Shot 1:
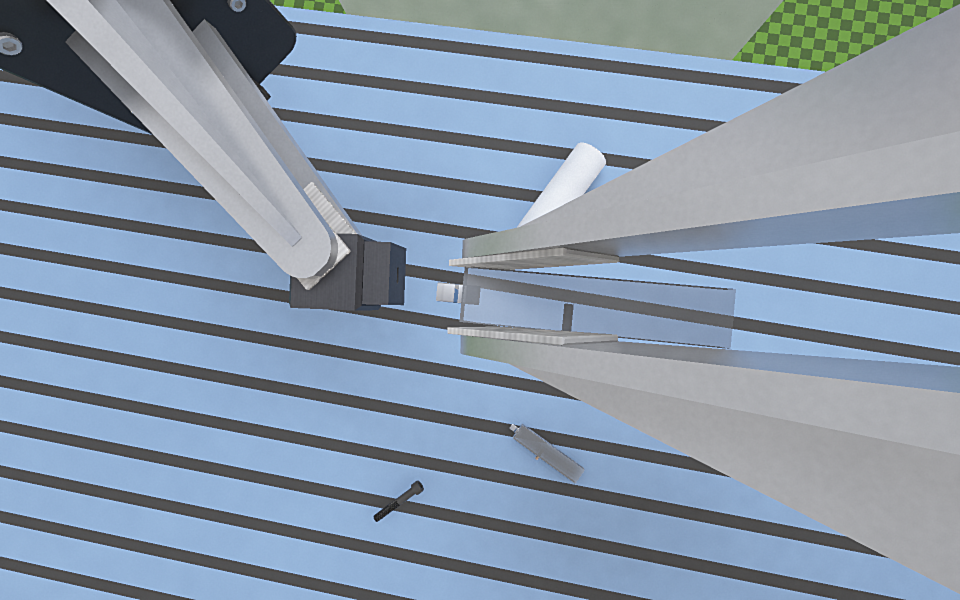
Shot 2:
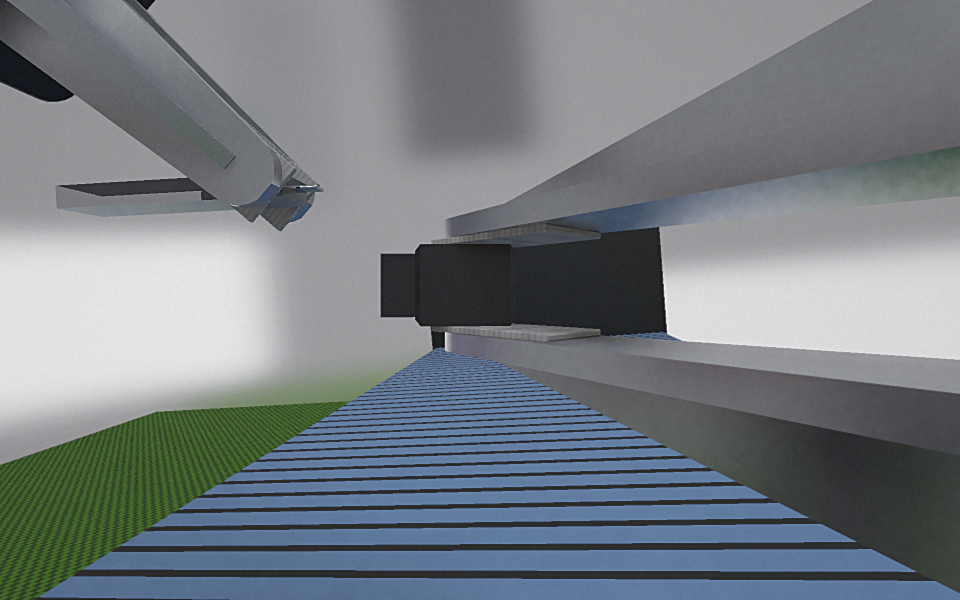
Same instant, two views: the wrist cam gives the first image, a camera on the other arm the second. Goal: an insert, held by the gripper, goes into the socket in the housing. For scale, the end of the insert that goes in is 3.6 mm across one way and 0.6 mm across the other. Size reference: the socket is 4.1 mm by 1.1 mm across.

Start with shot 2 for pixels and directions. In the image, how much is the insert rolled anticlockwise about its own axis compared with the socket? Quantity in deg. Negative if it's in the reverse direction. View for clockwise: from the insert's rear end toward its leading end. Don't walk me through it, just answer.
0
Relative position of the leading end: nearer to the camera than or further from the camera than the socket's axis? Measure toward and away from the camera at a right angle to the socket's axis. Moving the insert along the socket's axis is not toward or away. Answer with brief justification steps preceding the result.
Shot 2: leading end at (320, 188), socket at (389, 286)
Shot 1: leading end at (437, 291), socket at (397, 275)
Let g be the gap along the axis, d the offset away from shot 2's camera, and s the offset downward in shot 2
s ≈ -19.2 mm
In shot 2 it looks 13.6 mm out along the axis: 0.98 g - 0.21 d - 0.02 s = 13.6
In shot 1 it looks 2.9 mm across the axis (down is positive): 0.98 d + 0.19 s = 2.9
Solving: g = 14.9 mm, d = 6.7 mm
Answer: further
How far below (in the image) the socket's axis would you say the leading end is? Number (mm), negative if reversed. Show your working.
Leading end at (320, 188), socket at (389, 286)
Gap along the axis ≈ 14.9 mm
Pushed straight in, it lands at (393, 188)
Its miss has a component of 98.1 px toward the top of the picture
Scale that way ≈ 5.11 px/mm
Offset = 98.1 / 5.11 = 19.2 mm
Answer: -19.2
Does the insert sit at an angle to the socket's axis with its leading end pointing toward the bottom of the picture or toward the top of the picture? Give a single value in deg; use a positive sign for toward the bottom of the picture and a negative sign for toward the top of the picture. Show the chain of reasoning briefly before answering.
Leading end at (320, 188)
50 mm back along its center line: (90, 201)
If it were straight, that would be at (77, 190)
The difference has a component of 10.5 px toward the bottom of the picture
At about 4.95 px/mm, that's 10.5 / 4.95 = 2.1 mm
Its rear end leans asin(2.1 / 50) = 2° that way, so its leading end points toward the top of the picture
Answer: -2
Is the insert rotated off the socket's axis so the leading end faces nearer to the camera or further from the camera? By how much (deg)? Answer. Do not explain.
nearer, 3°
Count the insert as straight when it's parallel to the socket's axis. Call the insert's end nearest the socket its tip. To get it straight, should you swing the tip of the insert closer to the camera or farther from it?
farther
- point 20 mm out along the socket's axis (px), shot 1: (480, 277)
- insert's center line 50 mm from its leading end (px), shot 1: (713, 317)
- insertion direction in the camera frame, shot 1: [-0.99, -0.03, 0.16]
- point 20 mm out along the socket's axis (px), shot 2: (286, 286)
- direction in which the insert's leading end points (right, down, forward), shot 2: [1.00, -0.04, -0.08]
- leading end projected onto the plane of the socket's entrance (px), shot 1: (362, 289)
